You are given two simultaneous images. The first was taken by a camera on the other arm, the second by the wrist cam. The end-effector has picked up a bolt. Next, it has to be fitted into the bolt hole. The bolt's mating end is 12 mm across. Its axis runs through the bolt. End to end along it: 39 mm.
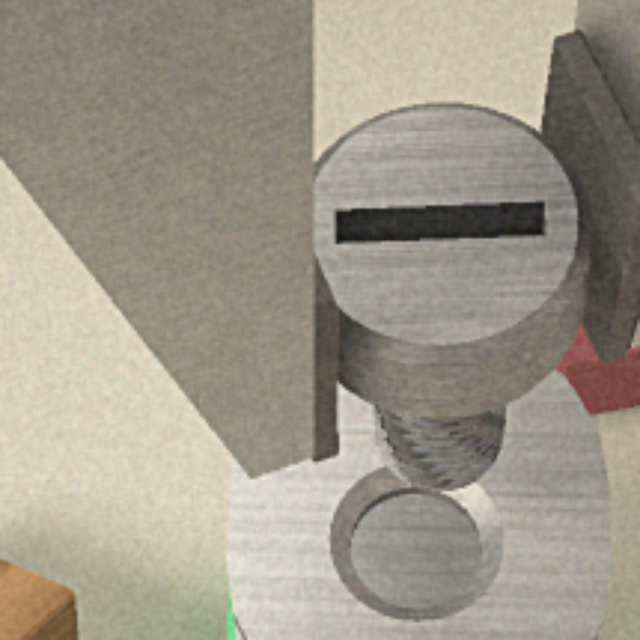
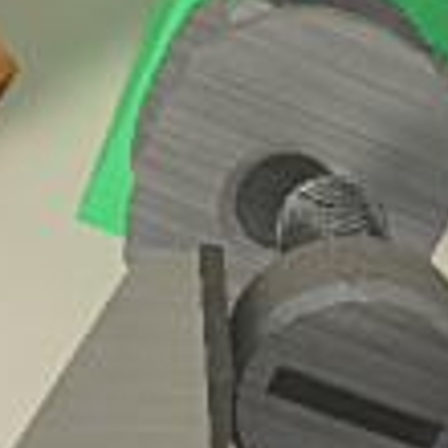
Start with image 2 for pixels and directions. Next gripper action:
Tilt the bolt's tail end 3 degrees right, pivoting on its tip. Move the bolt 4.3 mm left and 3.0 mm away from the camera. Then slide it straight in.
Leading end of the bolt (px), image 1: (439, 435)
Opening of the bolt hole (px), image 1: (416, 539)
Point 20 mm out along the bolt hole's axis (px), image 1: (423, 454)
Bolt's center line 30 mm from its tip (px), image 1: (439, 280)
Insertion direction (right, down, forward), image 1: [0.10, 0.41, 0.91]
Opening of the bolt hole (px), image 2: (289, 209)
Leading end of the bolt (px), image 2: (331, 223)
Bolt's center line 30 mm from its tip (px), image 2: (349, 357)
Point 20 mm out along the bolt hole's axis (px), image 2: (303, 283)
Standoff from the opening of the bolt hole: 13.4 mm
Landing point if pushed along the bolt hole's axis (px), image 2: (320, 177)
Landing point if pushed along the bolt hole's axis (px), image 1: (433, 492)
